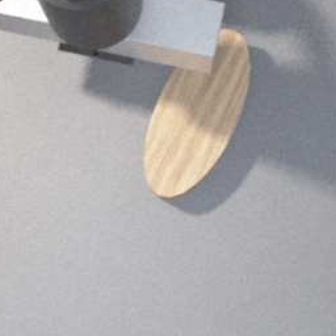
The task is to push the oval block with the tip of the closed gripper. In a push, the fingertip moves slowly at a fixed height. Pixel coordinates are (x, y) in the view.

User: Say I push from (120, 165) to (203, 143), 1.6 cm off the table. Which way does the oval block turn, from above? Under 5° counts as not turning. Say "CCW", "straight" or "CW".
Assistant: CCW
